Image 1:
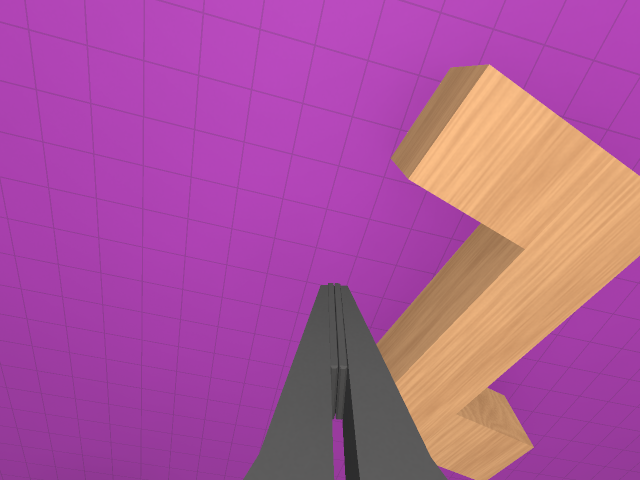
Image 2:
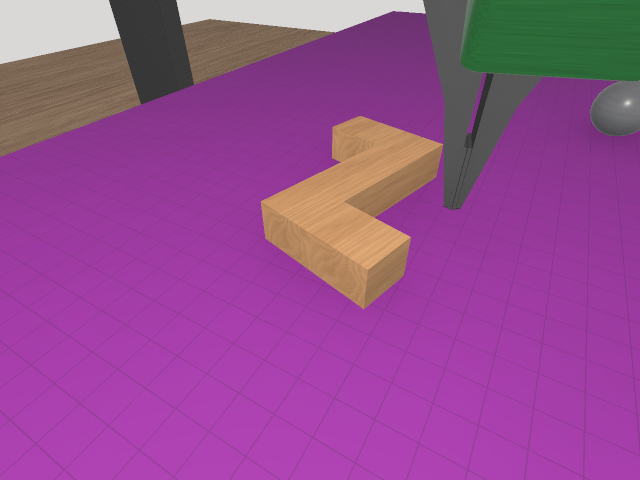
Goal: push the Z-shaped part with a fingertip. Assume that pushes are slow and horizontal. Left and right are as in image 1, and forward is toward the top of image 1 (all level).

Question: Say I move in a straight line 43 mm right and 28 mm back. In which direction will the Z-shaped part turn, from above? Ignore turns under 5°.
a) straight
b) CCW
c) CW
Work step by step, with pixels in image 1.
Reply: The push goes from [332, 305] to [455, 371].
In image 1, it goes mostly right.
The center of mass is at [470, 319]. Projected to the push's height, it's at [478, 332].
The push's line passes below the center of mass.
Pushing right, below the center of mass, turns it counterclockwise.
Answer: b
